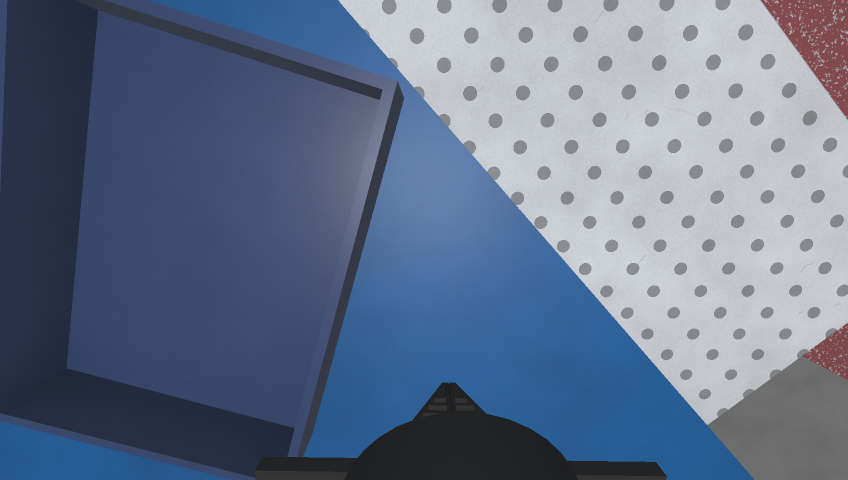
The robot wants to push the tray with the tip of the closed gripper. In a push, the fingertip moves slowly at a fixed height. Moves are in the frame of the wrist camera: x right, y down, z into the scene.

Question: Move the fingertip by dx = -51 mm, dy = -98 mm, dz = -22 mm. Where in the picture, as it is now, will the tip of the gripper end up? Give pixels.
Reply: [318, 158]

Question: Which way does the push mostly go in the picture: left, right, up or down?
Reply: up

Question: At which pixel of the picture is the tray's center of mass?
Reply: [204, 251]

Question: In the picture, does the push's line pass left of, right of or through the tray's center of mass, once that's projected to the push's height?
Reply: Right of it

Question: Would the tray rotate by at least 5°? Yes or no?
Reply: Yes
